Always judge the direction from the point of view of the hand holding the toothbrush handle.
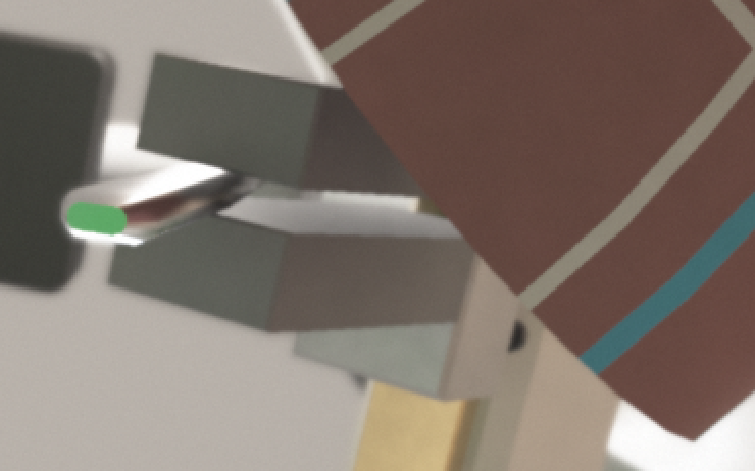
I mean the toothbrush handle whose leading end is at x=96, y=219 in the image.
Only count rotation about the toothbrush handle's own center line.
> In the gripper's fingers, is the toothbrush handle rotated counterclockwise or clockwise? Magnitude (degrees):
5 degrees clockwise
